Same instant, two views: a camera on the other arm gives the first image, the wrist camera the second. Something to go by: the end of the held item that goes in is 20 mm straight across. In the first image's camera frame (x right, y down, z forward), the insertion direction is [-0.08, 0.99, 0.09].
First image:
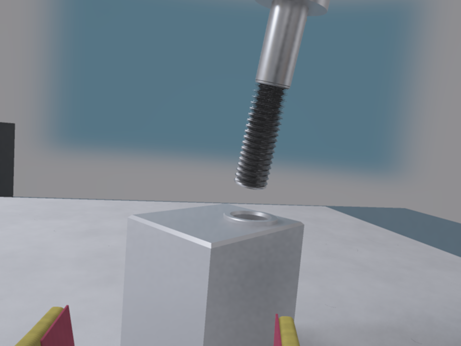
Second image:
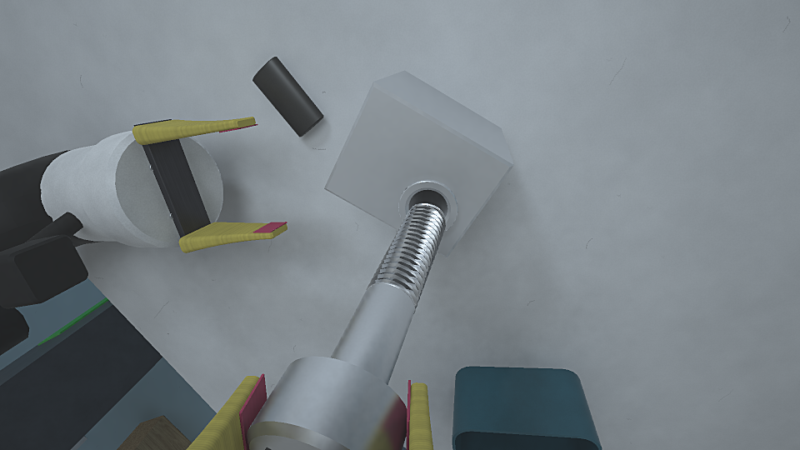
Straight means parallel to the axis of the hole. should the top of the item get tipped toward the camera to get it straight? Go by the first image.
no
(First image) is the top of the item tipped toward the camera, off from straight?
yes
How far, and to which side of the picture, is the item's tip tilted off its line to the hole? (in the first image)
7° to the left
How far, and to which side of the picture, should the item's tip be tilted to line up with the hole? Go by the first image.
7° to the right
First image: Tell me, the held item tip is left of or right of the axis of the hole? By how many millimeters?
Left, 2.0 mm
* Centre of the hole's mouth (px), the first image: (250, 215)
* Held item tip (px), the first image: (250, 184)
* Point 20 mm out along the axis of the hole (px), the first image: (253, 181)
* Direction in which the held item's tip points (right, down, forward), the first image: [-0.20, 0.95, 0.25]
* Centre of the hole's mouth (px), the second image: (427, 209)
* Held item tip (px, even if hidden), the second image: (426, 219)
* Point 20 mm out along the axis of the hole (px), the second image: (423, 225)
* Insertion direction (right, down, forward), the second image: [0.17, -0.43, 0.89]
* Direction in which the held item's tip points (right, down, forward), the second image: [0.29, -0.55, 0.78]
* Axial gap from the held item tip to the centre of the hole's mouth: 17.8 mm
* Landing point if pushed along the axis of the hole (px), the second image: (430, 205)
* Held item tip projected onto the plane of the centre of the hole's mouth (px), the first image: (247, 214)
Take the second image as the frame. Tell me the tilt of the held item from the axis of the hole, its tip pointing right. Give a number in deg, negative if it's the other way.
5
